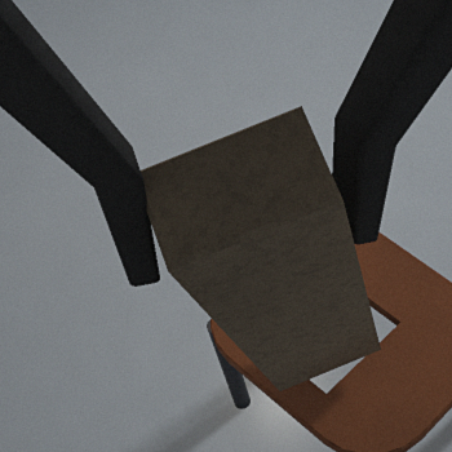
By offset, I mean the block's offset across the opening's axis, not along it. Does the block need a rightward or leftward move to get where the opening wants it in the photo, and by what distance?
Rightward, 4.9 mm
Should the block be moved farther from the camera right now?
Yes
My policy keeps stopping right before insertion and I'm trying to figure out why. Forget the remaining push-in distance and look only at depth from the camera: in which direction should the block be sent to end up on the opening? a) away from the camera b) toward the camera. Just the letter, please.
a
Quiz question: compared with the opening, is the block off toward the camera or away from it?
Toward it
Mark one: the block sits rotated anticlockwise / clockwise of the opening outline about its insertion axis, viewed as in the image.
clockwise
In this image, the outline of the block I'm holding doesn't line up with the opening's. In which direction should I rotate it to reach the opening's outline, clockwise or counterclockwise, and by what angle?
Counterclockwise, 27°.
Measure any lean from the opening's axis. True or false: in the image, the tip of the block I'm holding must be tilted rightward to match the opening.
False
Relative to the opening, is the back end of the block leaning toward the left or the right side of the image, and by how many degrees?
Toward the left side, 6 degrees
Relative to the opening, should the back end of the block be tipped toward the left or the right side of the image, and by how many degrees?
Toward the right side, 6 degrees
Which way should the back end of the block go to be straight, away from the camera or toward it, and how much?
Away from the camera, 15 degrees.
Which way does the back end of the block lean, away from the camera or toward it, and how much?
Toward the camera, 15 degrees.
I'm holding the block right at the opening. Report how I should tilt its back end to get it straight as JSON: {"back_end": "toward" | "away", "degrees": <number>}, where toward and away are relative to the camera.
{"back_end": "away", "degrees": 15}
